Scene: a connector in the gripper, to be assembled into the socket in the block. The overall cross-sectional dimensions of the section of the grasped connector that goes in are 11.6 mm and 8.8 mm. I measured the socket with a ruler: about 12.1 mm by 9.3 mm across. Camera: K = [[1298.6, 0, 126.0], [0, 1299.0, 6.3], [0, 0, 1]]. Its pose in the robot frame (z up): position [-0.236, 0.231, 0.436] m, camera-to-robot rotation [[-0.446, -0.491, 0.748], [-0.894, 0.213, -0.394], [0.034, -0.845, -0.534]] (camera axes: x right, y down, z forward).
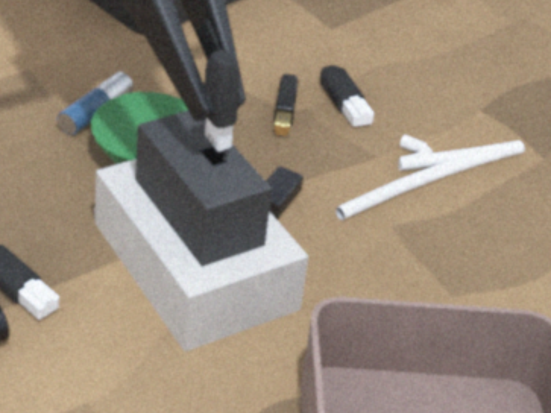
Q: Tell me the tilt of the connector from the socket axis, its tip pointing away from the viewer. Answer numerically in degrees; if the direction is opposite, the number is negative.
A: +6
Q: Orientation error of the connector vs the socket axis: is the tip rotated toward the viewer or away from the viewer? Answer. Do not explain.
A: Away
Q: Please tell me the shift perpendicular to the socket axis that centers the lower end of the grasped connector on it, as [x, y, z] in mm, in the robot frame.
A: [3.0, 0.1, 0.0]
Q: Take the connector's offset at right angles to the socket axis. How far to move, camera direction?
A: 2 mm away from the camera.
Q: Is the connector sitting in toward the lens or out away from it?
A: in
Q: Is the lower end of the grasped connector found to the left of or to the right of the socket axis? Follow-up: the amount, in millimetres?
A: Right, 2 mm
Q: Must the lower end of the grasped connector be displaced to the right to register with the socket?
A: No
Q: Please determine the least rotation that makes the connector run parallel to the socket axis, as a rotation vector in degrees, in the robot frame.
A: [4, 4, 0]
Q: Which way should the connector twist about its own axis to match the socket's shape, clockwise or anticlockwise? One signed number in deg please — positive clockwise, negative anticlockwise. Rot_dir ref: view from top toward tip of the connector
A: 0
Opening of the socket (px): x=213, y=156
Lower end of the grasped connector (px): x=218, y=141
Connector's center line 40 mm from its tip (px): x=222, y=73
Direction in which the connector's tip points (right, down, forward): [0.00, 0.79, 0.61]
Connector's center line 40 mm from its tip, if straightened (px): x=225, y=67
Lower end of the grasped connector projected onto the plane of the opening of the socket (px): x=216, y=160
